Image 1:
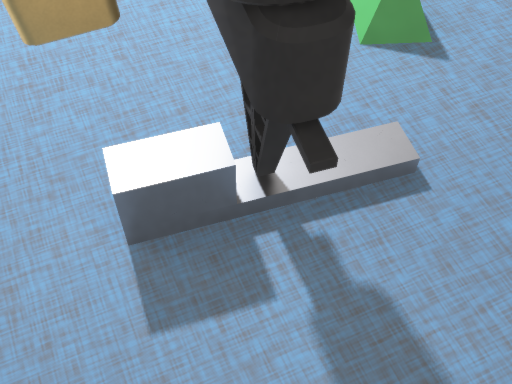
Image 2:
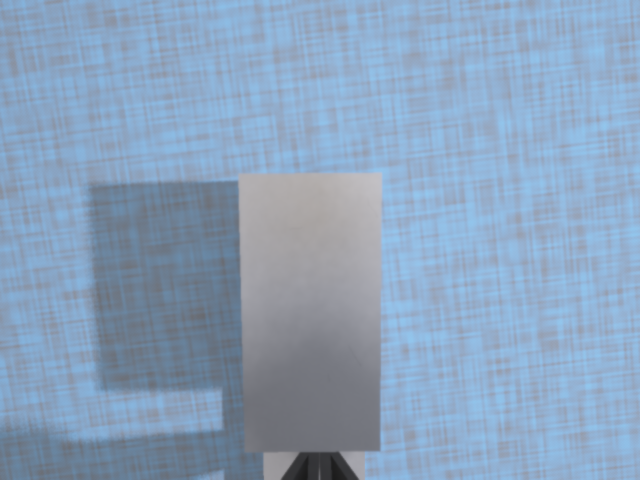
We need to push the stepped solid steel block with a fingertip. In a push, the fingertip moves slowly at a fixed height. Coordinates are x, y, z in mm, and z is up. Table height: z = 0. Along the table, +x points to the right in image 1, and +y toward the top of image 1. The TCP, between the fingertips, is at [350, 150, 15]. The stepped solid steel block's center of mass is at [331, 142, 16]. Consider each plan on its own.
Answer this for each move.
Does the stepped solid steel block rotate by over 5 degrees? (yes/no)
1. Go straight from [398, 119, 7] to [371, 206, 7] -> yes
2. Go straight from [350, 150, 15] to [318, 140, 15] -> no
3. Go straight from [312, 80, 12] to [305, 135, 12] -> yes
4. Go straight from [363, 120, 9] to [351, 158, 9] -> yes
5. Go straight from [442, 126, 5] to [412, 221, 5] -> yes
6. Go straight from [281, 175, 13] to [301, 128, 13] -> yes
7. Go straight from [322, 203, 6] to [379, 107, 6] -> yes
